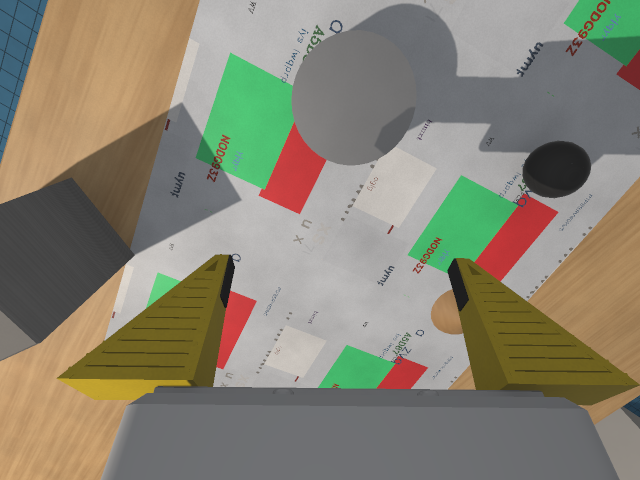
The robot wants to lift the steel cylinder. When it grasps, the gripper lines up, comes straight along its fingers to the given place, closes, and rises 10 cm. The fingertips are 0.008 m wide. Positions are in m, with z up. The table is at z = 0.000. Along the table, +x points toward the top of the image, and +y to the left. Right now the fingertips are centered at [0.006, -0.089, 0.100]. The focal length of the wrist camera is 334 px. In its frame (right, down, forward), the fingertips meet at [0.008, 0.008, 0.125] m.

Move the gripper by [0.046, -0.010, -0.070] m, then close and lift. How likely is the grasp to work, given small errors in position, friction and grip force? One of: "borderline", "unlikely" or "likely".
borderline

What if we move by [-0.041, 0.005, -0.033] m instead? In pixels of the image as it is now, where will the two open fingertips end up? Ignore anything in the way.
[246, 300] and [404, 302]

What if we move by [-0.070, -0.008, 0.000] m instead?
[268, 395] and [443, 397]

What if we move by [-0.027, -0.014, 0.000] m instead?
[274, 319] and [472, 322]

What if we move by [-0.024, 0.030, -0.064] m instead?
[212, 244] and [352, 247]
